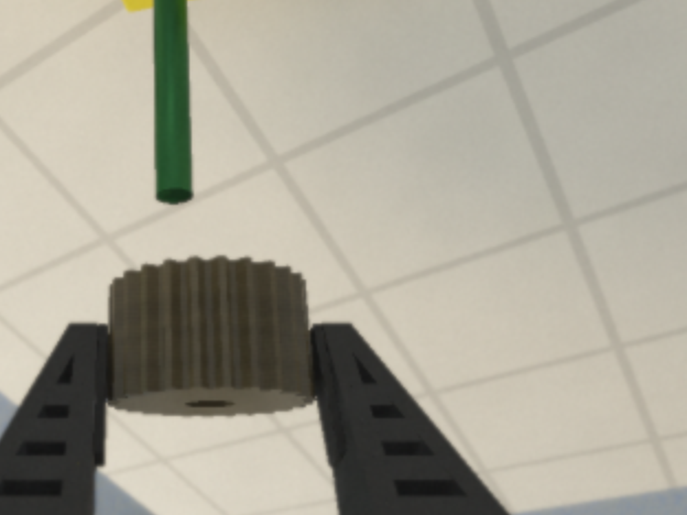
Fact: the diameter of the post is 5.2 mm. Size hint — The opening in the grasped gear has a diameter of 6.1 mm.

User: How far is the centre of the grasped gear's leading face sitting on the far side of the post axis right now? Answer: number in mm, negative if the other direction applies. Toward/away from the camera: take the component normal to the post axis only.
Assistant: 1.0
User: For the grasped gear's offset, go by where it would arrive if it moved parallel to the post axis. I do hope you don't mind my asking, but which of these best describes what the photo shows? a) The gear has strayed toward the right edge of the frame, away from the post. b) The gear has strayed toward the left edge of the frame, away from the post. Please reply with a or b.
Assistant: a
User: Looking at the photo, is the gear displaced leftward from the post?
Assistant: No
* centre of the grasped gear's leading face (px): (205,288)
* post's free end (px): (174,196)
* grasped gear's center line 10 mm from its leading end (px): (208,364)
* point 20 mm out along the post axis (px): (177,341)
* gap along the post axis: 12.9 mm
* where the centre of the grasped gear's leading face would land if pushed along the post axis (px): (202,198)
